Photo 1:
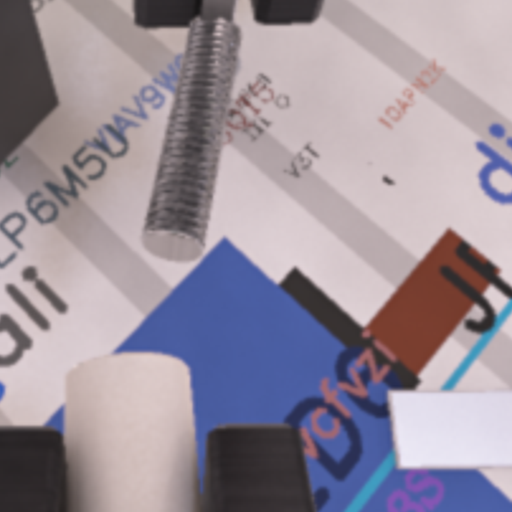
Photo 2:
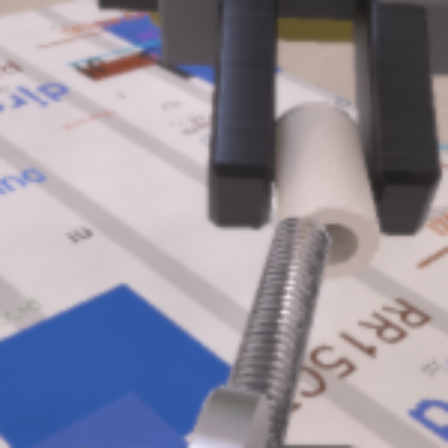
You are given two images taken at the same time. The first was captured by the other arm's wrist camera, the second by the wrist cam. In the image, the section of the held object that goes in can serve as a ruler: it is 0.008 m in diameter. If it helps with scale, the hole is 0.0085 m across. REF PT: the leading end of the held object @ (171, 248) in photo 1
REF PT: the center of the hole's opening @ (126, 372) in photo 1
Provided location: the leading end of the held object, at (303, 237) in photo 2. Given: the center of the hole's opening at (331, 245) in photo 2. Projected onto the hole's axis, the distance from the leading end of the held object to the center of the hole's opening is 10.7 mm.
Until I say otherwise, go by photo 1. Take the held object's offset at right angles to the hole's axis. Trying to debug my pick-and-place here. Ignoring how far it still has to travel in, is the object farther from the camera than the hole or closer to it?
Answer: Closer
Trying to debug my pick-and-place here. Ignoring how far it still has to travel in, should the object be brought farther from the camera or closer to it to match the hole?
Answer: Farther
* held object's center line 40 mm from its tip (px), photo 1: (221, 4)
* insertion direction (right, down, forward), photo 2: [-0.03, -0.52, 0.86]
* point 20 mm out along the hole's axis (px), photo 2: (348, 349)
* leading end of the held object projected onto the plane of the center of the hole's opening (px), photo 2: (296, 185)
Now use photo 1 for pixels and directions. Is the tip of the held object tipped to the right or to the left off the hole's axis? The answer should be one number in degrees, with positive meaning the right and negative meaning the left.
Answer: -16
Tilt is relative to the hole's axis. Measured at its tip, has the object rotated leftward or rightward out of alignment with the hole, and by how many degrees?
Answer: Leftward, 16°
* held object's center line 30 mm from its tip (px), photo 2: (254, 416)
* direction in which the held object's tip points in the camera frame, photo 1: [-0.20, 0.78, -0.59]
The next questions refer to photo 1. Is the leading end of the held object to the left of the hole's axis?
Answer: no
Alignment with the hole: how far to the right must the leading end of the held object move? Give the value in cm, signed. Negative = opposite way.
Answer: -0.65
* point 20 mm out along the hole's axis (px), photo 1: (119, 226)
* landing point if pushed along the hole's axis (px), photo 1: (179, 335)
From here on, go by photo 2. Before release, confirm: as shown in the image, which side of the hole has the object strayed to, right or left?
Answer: Left
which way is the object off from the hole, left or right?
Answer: left
